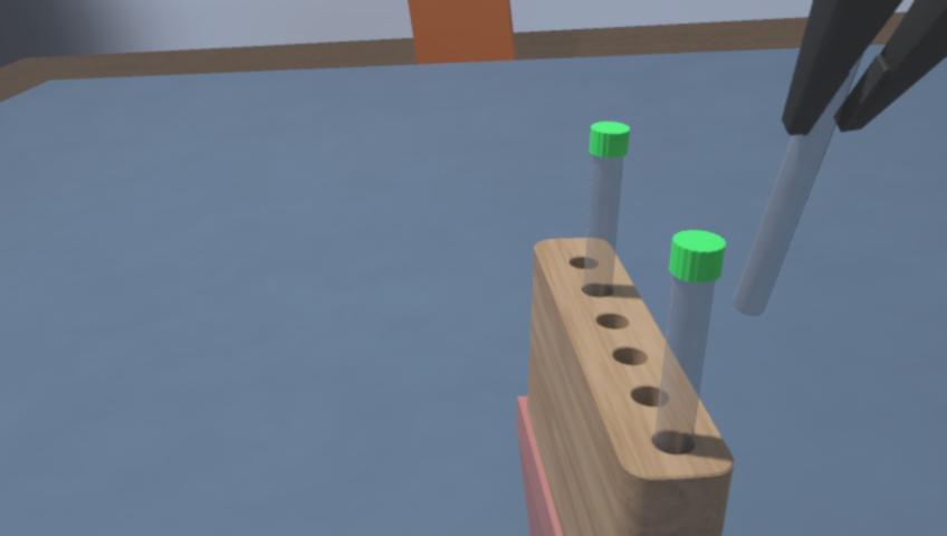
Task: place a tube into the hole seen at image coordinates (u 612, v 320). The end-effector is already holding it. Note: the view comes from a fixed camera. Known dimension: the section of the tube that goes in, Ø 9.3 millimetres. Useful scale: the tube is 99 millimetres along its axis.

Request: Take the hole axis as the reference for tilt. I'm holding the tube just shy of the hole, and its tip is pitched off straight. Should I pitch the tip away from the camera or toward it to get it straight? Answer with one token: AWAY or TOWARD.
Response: TOWARD
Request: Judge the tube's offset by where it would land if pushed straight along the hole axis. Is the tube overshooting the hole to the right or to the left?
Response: right
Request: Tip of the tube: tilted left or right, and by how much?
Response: Left by 9°
